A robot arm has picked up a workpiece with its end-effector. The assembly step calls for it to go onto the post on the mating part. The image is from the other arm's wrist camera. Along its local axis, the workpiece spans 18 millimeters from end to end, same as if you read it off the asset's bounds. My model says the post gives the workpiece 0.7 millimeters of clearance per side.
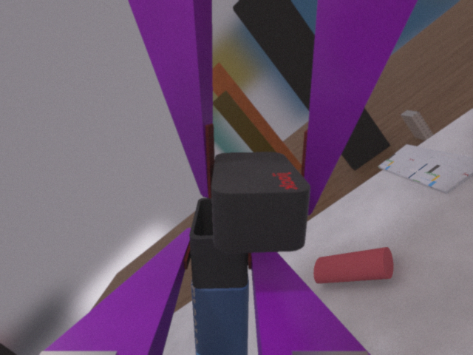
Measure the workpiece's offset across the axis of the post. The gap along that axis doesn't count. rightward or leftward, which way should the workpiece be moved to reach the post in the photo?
leftward
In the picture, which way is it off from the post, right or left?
right
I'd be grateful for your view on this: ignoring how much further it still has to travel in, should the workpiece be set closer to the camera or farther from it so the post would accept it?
farther
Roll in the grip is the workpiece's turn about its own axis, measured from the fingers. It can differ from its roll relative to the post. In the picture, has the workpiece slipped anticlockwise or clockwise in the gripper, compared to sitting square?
anticlockwise
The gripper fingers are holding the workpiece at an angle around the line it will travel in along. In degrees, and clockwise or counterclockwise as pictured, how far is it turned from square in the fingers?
25.6 degrees, counterclockwise
